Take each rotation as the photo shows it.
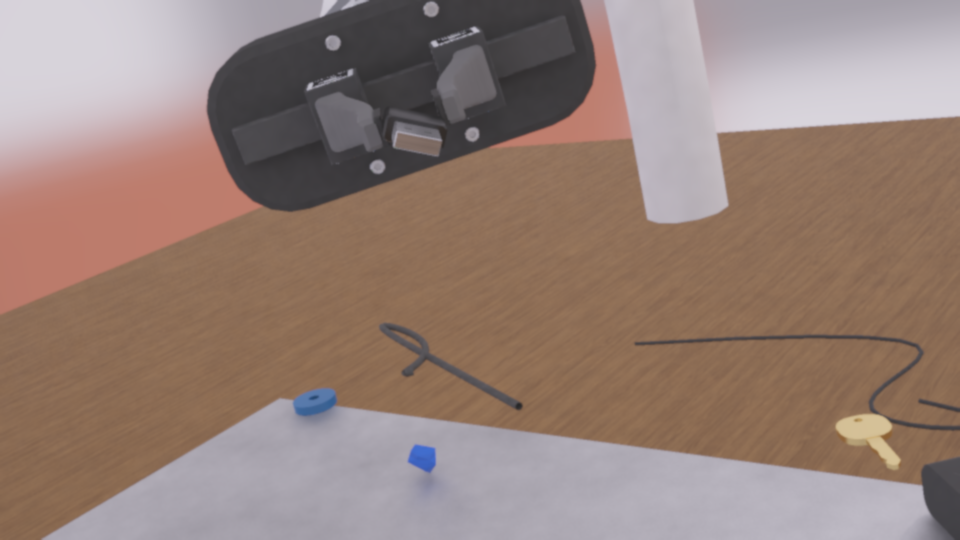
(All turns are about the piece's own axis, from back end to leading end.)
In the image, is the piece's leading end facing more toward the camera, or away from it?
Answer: toward
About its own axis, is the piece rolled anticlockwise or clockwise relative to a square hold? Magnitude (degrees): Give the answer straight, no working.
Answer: 31° clockwise
